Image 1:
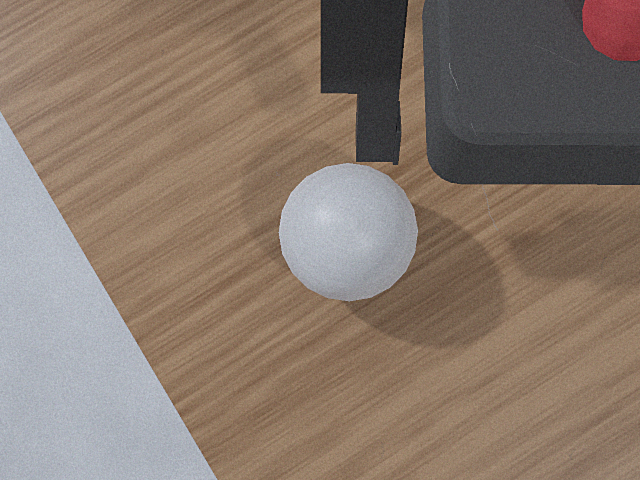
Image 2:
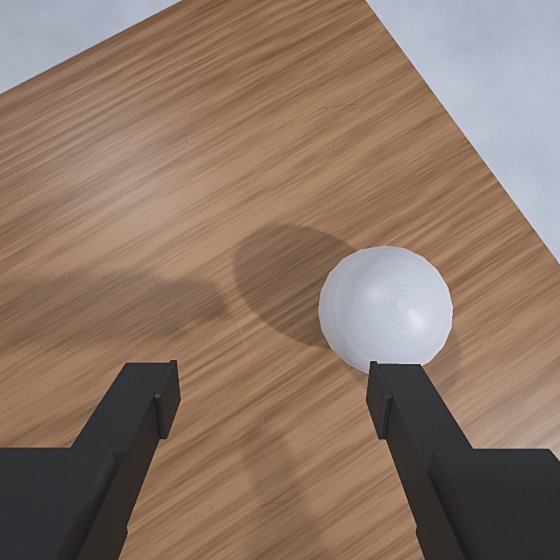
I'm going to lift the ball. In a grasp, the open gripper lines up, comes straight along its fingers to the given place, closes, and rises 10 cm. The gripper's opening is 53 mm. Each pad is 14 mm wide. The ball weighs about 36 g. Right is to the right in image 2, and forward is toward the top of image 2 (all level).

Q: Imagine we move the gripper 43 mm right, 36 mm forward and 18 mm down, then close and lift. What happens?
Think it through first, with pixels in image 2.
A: Open fingertips: (323, 266) and (476, 268)
Their height above the table: 41 mm
Way in: clear.
The fingers overlap it by 13 mm from their tips.
They meet a corner or a slope.
That's too steep for friction to hold.
Answer: It slips out of the fingers as they lift.
